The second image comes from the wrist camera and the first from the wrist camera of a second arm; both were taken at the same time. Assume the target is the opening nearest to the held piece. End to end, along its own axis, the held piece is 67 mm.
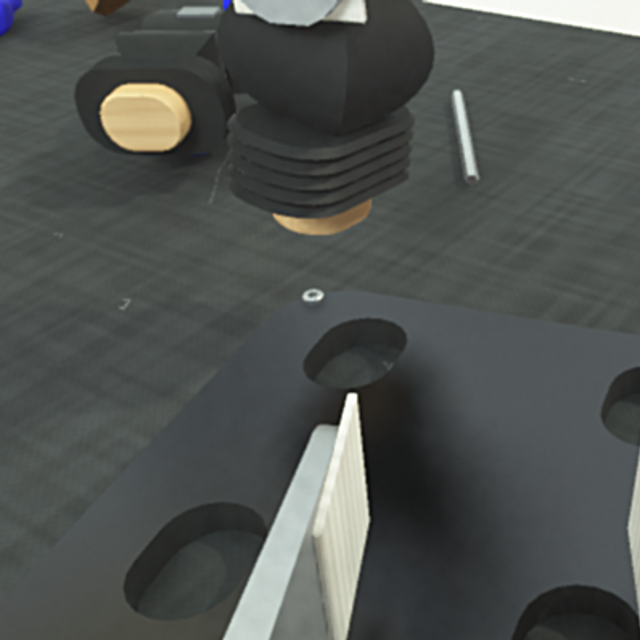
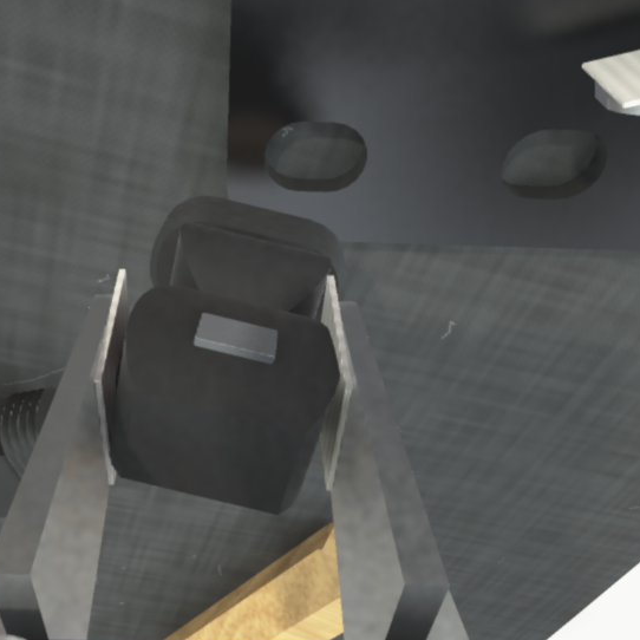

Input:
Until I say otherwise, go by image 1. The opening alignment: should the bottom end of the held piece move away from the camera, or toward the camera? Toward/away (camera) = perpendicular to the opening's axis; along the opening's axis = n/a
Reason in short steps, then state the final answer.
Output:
Image 1: leading end at (322, 213), opening at (356, 351)
Image 2: leading end at (254, 244), opening at (315, 158)
Let g be the gap along the axis, d the offset away from image 1's camera, and s the offset to the right in image 1
s ≈ -1.7 mm
In image 1 it looks 25.2 mm out along the axis: 0.83 g + 0.56 d = 25.2
In image 2 it looks -15.2 mm across the axis (right is positive): -0.96 d - 0.27 s = -15.2
Solving: g = 19.4 mm, d = 16.3 mm
Answer: Toward
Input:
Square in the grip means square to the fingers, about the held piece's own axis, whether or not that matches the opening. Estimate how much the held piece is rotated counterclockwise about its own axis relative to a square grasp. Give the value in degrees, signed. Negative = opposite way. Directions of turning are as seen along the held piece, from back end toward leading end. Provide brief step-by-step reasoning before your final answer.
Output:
Across its leading end, its midline runs from (292, 200) to (351, 225)
Square in the fingers, that would run from (289, 202) to (355, 223)
So it's rolled about 10° clockwise
Answer: -10
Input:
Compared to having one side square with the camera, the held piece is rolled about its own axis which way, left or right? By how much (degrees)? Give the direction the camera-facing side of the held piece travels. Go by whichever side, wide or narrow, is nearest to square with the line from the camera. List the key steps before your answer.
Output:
Across its leading end, its midline runs from (292, 200) to (351, 225)
Square to the camera, that would run from (284, 209) to (358, 217)
So it's rolled about 36° left
Answer: Left, 36 deg
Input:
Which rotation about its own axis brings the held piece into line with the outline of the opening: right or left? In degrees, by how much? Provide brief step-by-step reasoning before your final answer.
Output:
Across its leading end, its midline runs from (292, 200) to (351, 225)
Matched to the opening, that would run from (289, 202) to (355, 223)
So it's rolled about 10° left
Answer: Right, 10 deg
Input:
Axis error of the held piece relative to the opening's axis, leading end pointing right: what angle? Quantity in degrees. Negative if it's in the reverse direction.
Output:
-12
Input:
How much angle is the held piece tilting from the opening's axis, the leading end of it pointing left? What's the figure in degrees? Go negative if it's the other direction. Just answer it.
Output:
+12
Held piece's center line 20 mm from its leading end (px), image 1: (327, 100)
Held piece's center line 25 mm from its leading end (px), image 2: (242, 299)
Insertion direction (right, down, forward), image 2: [0.01, -0.64, 0.77]
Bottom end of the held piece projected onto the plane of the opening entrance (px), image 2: (253, 196)
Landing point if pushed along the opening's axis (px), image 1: (338, 305)
